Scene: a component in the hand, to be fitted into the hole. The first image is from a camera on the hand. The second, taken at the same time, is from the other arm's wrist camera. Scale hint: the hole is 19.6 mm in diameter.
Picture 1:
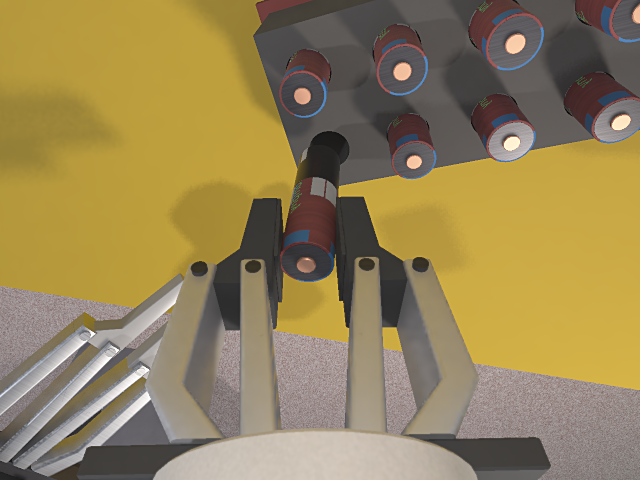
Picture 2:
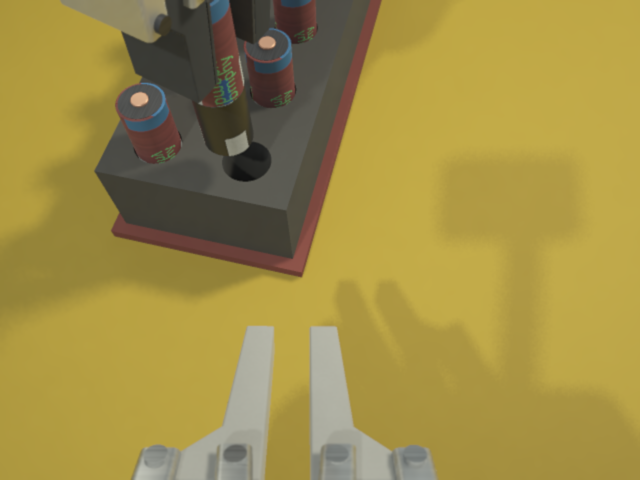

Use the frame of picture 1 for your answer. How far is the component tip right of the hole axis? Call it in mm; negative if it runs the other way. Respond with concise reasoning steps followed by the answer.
Tip at (319, 162), hole at (329, 149)
Gap along the axis ≈ 17.8 mm
Pushed straight in, it lands at (322, 144)
Its miss has a component of 7.7 px left
Scale that way ≈ 2.07 px/mm
Offset = 7.7 / 2.07 = 3.7 mm
Answer: -3.7
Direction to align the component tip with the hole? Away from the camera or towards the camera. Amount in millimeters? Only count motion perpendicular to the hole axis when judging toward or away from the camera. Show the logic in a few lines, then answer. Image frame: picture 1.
Picture 1: tip at (319, 162), hole at (329, 149)
Picture 2: tip at (228, 136), hole at (246, 161)
Let g be the gap along the axis, d the offset away from picture 1's camera, and s the offset to the right in picture 1
s ≈ -3.7 mm
In picture 1 it looks 6.1 mm out along the axis: 0.47 g + 0.88 d + 0.02 s = 6.1
In picture 2 it looks 10.1 mm out along the axis: 0.59 g - 0.59 d + 0.54 s = 10.1
Solving: g = 17.9 mm, d = -2.6 mm
Answer: Away, 2.6 mm
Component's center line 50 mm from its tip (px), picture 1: (310, 234)
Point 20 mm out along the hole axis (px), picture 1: (327, 171)
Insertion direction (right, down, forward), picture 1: [0.09, -0.64, 0.76]
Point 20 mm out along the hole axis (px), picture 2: (239, 128)
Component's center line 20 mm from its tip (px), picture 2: (219, 99)
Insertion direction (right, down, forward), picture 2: [0.02, 0.47, 0.88]
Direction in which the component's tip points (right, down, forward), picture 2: [0.02, 0.47, 0.88]
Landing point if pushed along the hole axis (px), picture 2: (236, 164)
